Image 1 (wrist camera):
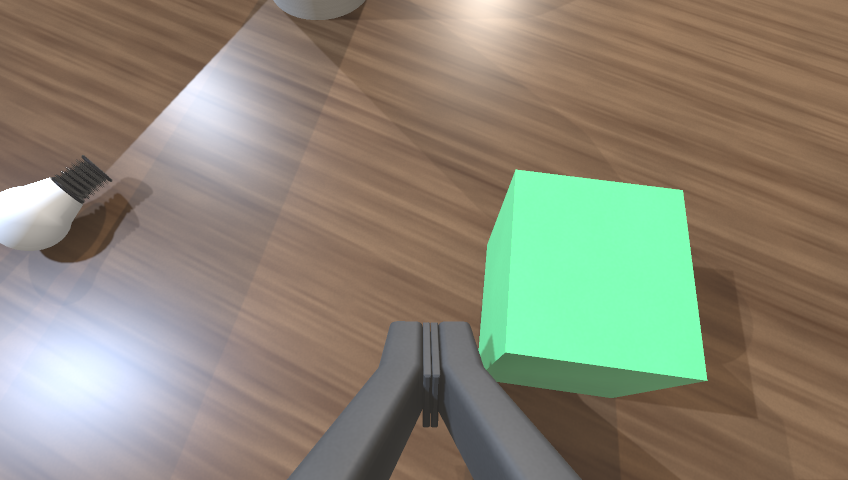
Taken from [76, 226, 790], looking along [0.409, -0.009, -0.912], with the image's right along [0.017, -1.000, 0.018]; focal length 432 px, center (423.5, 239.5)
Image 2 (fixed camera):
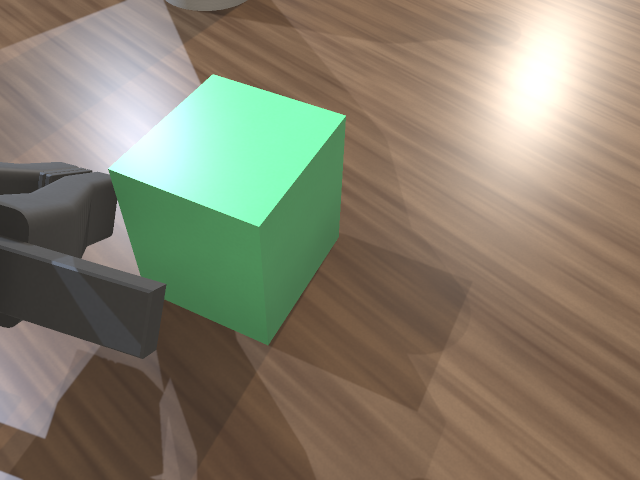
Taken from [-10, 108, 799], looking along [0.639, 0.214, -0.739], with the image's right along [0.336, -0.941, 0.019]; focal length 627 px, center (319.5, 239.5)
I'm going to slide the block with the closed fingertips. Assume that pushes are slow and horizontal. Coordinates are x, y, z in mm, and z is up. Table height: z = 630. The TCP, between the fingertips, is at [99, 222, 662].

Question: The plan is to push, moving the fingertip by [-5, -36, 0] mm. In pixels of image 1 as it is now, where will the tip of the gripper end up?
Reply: [555, 368]

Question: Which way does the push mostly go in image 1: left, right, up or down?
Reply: right

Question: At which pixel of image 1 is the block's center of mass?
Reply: [568, 294]

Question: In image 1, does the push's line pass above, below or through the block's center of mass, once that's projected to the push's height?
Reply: Below it

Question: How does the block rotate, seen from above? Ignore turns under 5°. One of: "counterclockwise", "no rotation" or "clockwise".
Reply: counterclockwise

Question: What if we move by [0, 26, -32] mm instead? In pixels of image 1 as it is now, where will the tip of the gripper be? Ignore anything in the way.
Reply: [355, 362]

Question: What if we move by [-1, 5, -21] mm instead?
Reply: [412, 361]
